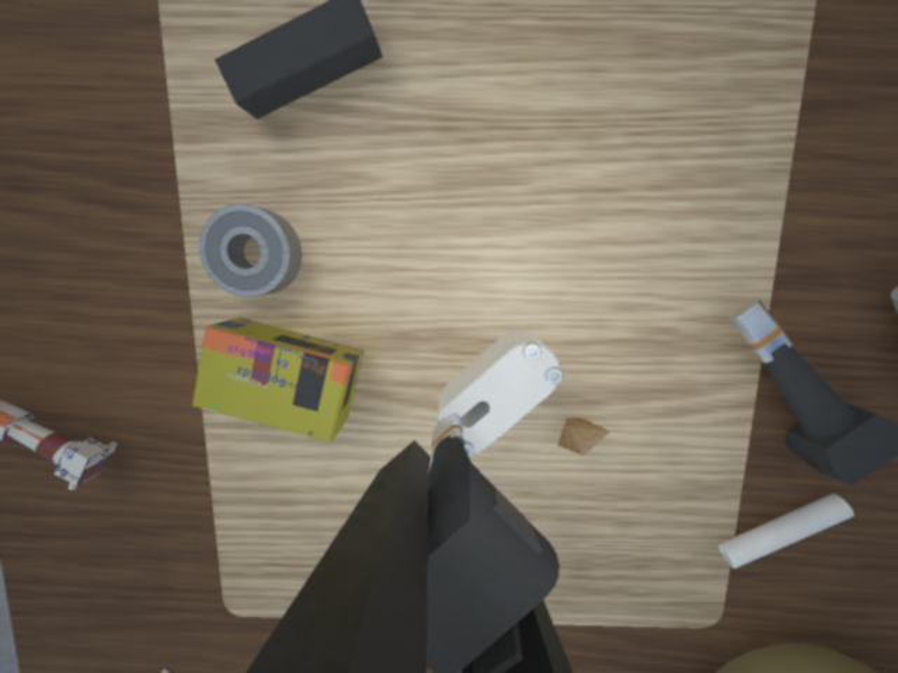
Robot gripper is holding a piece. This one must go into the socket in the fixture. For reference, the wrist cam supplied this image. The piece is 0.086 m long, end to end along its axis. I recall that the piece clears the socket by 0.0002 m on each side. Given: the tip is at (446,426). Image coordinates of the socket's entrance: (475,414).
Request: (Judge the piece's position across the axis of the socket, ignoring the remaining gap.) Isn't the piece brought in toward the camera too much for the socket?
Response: No

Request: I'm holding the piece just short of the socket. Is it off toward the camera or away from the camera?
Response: It's off away from the camera.

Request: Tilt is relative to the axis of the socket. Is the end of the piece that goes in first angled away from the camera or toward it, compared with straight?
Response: away

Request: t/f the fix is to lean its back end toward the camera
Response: false

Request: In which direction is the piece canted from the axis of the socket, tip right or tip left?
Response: Left
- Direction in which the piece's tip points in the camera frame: [-0.03, -0.12, 0.99]
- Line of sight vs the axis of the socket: 22 degrees
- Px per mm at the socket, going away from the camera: 2.4
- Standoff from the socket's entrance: 5 mm
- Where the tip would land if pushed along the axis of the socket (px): (446,421)
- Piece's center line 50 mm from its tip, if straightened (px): (441,504)
